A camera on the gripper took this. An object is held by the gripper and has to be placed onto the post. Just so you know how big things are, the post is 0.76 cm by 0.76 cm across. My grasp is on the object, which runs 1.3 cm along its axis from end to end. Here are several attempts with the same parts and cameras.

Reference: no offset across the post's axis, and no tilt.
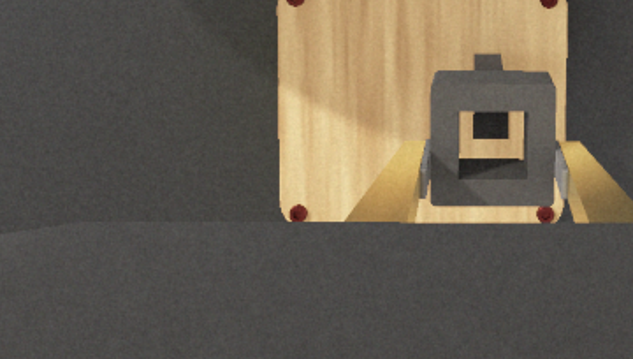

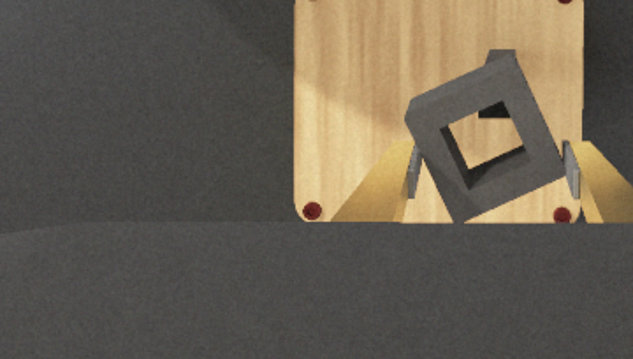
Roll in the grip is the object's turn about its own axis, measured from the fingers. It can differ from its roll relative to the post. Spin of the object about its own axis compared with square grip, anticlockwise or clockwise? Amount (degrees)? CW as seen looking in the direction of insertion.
anticlockwise, 25 degrees
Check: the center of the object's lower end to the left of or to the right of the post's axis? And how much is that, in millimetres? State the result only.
left, 2.4 mm
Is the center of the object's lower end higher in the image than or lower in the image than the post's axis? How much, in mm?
lower, 5.2 mm
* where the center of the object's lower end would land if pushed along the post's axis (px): (485, 124)

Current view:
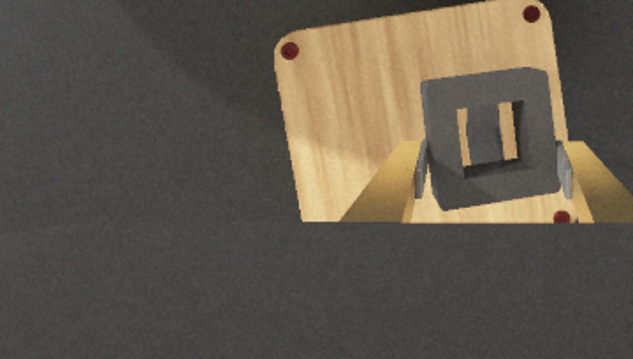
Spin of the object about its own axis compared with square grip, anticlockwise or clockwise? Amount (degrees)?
anticlockwise, 7 degrees
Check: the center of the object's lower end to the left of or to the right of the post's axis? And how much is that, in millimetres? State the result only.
left, 0.4 mm
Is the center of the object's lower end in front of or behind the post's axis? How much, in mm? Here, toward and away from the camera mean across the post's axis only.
in front, 7.0 mm
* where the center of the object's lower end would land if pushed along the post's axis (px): (482, 116)

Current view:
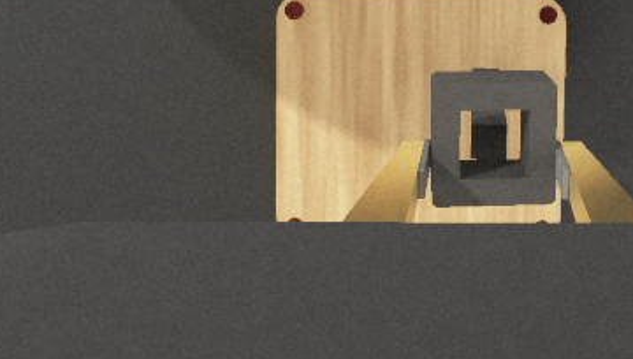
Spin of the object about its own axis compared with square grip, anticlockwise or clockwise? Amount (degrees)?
0 degrees
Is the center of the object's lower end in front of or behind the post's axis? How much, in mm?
in front, 4.1 mm
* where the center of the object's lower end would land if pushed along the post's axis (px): (488, 123)

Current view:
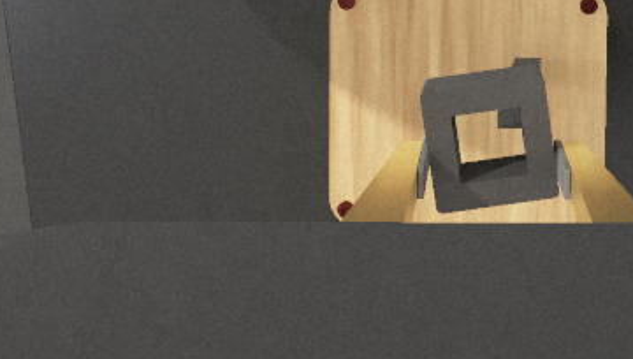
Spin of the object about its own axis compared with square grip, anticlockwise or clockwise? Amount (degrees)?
anticlockwise, 8 degrees
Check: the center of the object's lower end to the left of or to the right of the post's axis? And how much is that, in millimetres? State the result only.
left, 4.8 mm
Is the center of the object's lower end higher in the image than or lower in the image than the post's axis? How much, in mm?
lower, 1.3 mm
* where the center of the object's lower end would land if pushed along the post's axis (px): (493, 116)

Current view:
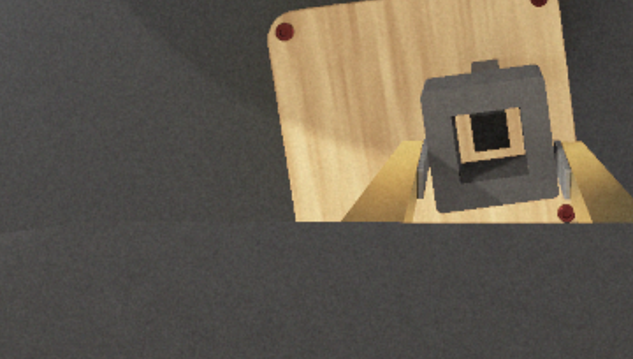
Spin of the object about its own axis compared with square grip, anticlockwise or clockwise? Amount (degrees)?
anticlockwise, 8 degrees
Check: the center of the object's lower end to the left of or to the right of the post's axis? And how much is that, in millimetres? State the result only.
left, 0.2 mm
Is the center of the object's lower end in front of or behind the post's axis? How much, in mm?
in front, 1.5 mm
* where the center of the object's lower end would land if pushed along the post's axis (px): (489, 125)

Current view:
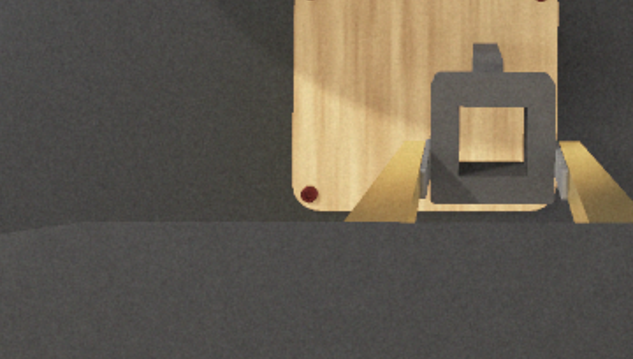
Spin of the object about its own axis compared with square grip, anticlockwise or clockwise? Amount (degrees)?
0 degrees
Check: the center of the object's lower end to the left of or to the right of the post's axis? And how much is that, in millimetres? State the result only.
right, 0.3 mm
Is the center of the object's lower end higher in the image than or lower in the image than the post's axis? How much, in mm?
lower, 7.5 mm
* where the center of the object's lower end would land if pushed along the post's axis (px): (489, 109)
